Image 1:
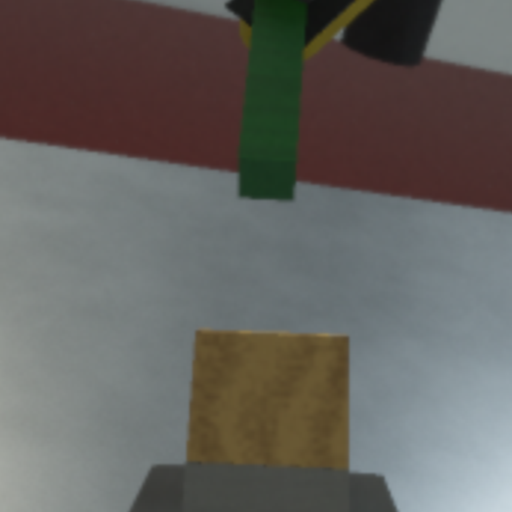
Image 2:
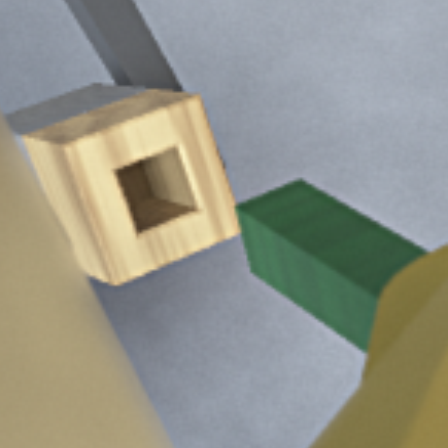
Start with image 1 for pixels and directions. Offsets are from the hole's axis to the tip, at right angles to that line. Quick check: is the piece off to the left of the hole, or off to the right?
It's off to the left.
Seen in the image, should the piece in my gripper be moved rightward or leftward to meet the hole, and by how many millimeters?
Rightward, 2 mm
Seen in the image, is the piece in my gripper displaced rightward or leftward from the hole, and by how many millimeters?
Leftward, 2 mm
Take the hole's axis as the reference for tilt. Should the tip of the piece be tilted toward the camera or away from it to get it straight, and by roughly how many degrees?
Away from the camera, 11°
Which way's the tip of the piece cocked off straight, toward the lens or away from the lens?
Toward
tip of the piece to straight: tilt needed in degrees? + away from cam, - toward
+11°
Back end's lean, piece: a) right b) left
a
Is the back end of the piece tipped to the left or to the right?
right
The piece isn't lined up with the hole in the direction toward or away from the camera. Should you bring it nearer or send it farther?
Nearer
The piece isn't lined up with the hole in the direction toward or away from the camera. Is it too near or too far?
Too far
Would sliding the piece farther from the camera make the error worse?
Yes
